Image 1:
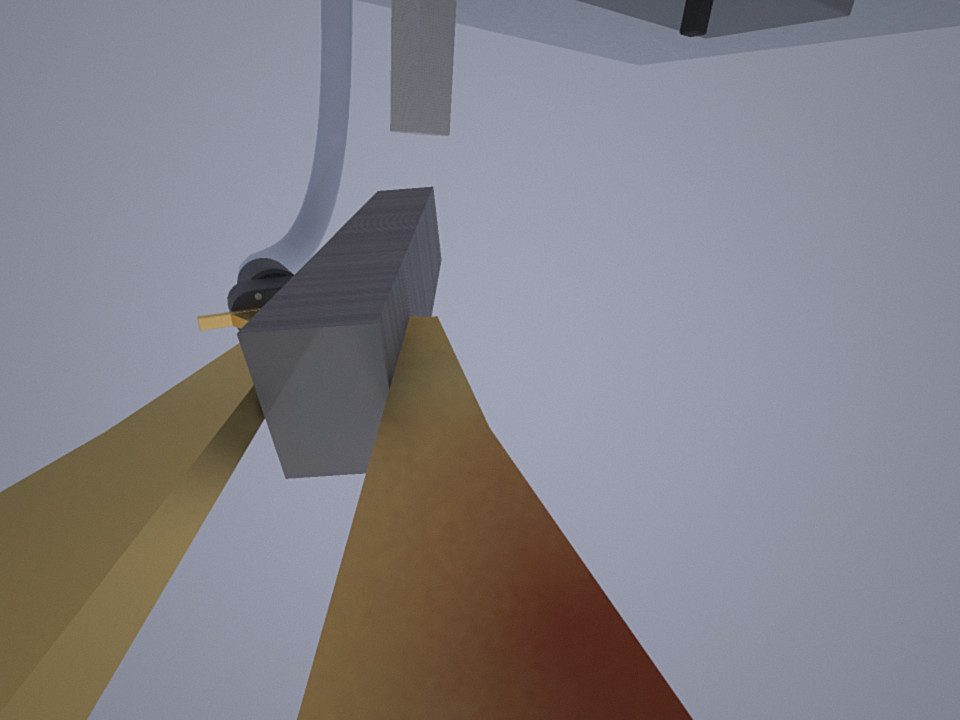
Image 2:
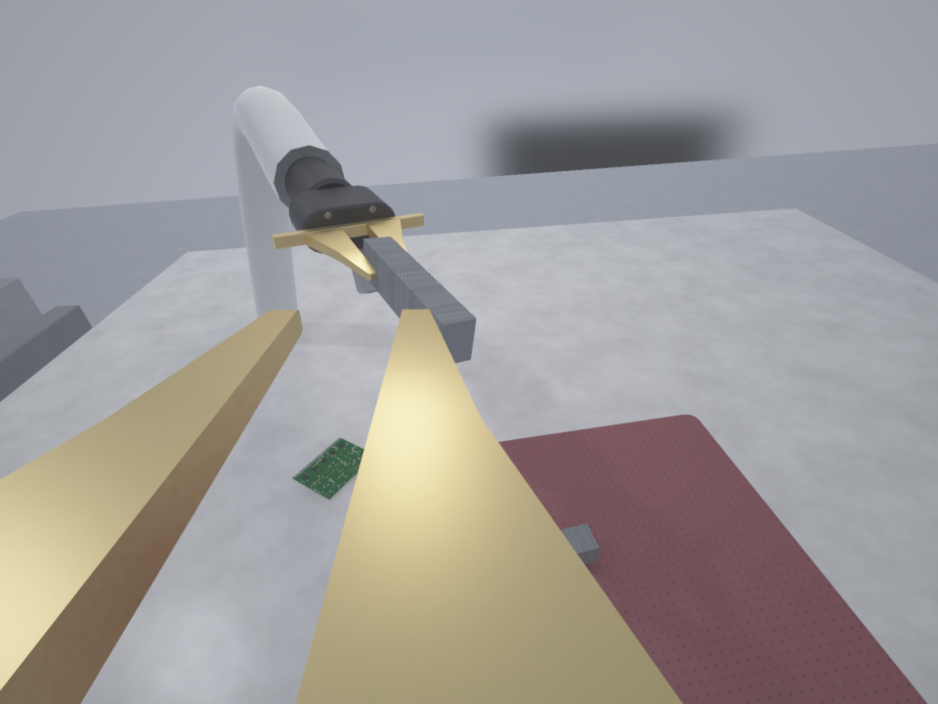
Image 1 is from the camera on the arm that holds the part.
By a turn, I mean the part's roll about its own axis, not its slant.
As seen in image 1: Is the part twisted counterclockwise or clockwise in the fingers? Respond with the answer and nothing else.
counterclockwise
